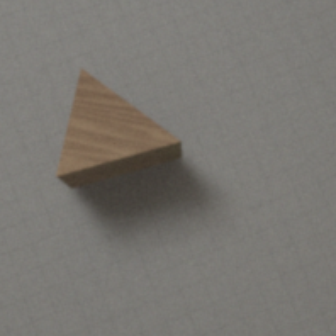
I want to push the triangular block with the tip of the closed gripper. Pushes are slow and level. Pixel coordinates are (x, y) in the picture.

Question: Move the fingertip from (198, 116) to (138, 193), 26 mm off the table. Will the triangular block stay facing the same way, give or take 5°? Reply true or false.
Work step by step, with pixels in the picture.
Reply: In the picture, it goes mostly down.
The center of mass is at (111, 137).
The push's line passes right of the center of mass.
Pushing down, right of the center of mass, turns it clockwise.
Answer: false
